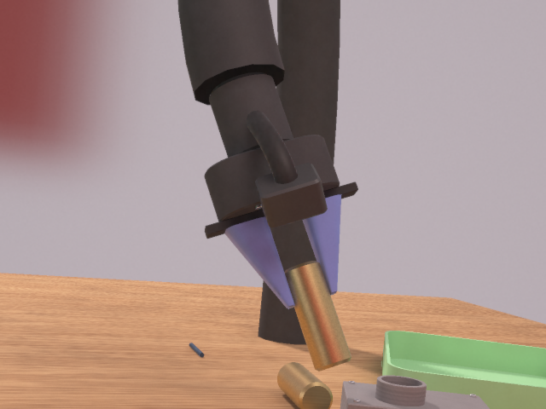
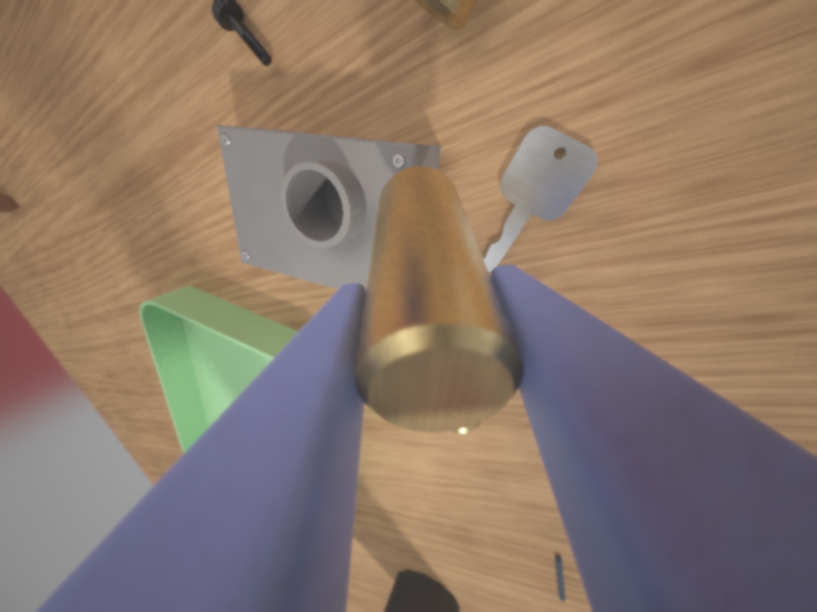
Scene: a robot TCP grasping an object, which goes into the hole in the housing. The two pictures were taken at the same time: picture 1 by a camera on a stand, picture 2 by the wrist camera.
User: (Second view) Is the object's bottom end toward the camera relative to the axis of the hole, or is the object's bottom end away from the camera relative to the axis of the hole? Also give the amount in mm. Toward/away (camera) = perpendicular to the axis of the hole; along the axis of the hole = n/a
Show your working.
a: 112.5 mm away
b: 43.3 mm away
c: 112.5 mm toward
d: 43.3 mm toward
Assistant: The second view: tip at [418, 206], hole at [313, 207]
The first view: tip at [334, 366], hole at [401, 381]
Let g be the gap along the axis, d the offset away from the second view's camera, and s the offset downward in the second view
s ≈ 8.6 mm
In the second view it looks -29.7 mm out along the axis: 0.64 g + 0.77 d - 0.04 s = -29.7
In the first view it looks 3.2 mm out along the axis: 0.98 g + 0.1 d + 0.17 s = 3.2
Solving: g = 6.2 mm, d = -43.3 mm
=> d
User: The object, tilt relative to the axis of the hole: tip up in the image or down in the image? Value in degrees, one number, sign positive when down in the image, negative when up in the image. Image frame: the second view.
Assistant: -20
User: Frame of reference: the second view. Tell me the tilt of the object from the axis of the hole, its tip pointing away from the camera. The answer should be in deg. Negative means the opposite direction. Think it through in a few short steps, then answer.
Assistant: Tip at [418, 206]
50 mm back along its center line: [431, 318]
If it were straight, that would be at [312, 248]
The difference has a component of 75.5 px toward the camera
At about 4.87 px/mm, that's 75.5 / 4.87 = 15.5 mm
Its back end leans asin(15.5 / 50) = 18° that way, so its tip points away from the camera
=> +18
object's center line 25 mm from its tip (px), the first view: [321, 327]
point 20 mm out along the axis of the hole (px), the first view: [405, 349]
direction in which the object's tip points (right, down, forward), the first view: [0.31, 0.93, -0.20]
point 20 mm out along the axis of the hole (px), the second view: [273, 216]
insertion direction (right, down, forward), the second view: [0.38, -0.41, 0.83]
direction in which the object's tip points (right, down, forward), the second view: [-0.02, -0.65, 0.76]
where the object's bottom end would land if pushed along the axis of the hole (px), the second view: [425, 203]
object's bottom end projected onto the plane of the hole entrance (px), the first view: [333, 376]
